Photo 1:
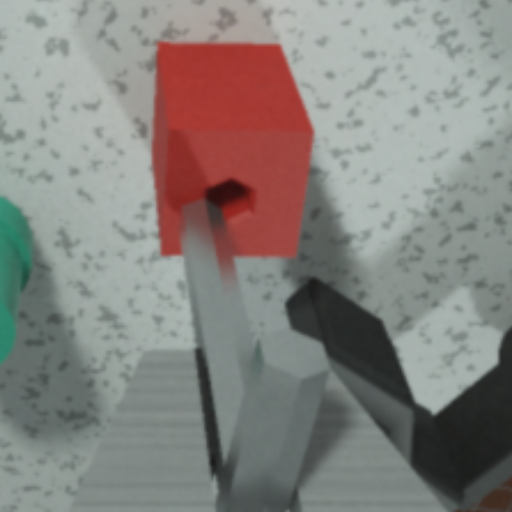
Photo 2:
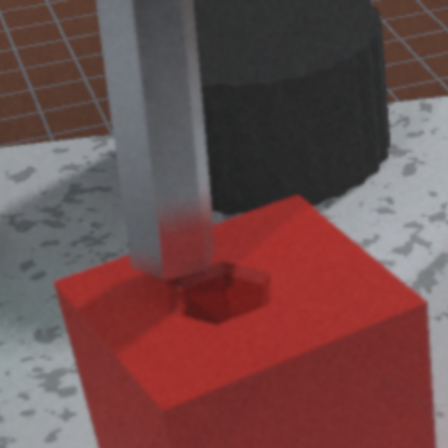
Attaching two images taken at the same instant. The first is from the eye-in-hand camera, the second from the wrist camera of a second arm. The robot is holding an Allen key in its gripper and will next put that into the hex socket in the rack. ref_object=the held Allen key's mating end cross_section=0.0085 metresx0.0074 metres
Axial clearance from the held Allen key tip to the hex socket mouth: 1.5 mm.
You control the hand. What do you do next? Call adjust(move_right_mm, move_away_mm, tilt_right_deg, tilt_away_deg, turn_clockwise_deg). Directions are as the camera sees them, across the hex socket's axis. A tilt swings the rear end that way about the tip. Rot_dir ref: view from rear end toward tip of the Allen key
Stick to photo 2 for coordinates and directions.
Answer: adjust(3.9, -4.2, -4, -2, -7)
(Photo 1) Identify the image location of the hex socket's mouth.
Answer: [228, 202]
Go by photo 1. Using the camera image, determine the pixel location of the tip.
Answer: [199, 216]
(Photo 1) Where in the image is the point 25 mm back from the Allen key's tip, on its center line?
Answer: [216, 301]
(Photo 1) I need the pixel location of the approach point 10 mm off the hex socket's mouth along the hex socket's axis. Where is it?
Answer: [236, 236]
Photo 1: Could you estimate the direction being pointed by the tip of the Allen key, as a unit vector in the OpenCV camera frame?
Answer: [-0.01, -0.42, 0.91]
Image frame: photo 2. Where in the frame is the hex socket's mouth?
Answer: [219, 292]
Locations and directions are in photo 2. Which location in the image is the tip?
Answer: [173, 262]
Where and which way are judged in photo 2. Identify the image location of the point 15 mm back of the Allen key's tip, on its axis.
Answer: [158, 121]
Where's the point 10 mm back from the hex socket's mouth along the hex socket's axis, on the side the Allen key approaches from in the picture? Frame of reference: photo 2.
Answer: [204, 202]
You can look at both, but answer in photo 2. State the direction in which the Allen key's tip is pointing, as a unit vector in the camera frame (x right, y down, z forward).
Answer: [-0.05, 0.80, 0.60]
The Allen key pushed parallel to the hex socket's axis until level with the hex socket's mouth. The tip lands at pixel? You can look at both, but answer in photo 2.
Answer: [176, 275]
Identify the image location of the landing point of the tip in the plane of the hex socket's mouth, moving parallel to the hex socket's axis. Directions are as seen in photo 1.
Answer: [199, 211]
